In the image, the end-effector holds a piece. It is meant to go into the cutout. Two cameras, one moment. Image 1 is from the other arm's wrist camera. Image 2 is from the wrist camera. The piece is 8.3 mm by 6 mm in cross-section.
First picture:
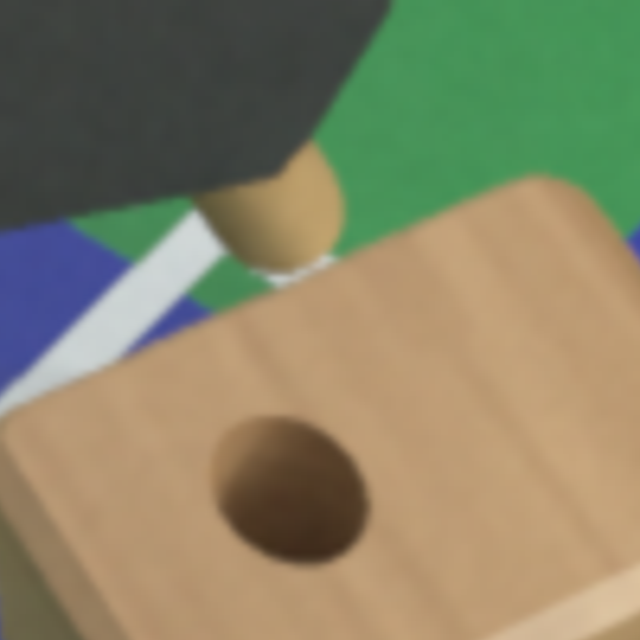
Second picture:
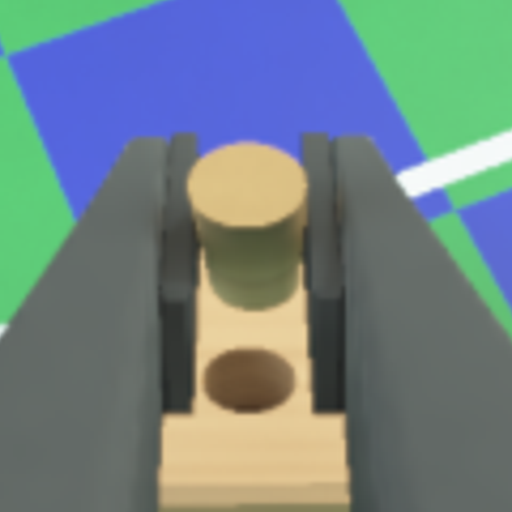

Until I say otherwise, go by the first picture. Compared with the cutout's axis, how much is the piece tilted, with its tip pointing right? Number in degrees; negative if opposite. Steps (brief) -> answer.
Tip at [270, 201]
10 mm back along its center line: [197, 85]
If it were straight, that would be at [262, 52]
The difference has a component of 66.7 px left
At about 23.55 px/mm, that's 66.7 / 23.55 = 2.8 mm
Its top leans asin(2.8 / 10) = 16° that way, so its tip points right
=> 16

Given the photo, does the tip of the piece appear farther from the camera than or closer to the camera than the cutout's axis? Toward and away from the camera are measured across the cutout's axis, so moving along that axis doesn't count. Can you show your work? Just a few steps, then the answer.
The first picture: tip at [270, 201], cutout at [289, 489]
The second picture: tip at [254, 278], cutout at [248, 380]
Let g be the gap along the axis, d the offset away from the first picture's camera, and s the offset to the right in the first picture
s ≈ -0.1 mm
In the first picture it looks 12.7 mm out along the axis: 0.59 g + 0.81 d = 12.7
In the second picture it looks 0.7 mm across the axis (right is positive): -0.9 d + 0.44 s = 0.7
Solving: g = 22.7 mm, d = -0.8 mm
=> closer
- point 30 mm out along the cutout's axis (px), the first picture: [265, 80]
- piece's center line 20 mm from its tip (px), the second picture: [251, 238]
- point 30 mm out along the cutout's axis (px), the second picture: [246, 235]
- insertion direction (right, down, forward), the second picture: [0.02, 0.61, 0.79]
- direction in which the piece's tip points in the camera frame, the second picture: [0.03, 0.33, 0.94]
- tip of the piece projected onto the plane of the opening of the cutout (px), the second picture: [255, 384]
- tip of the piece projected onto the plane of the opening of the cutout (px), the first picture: [288, 503]
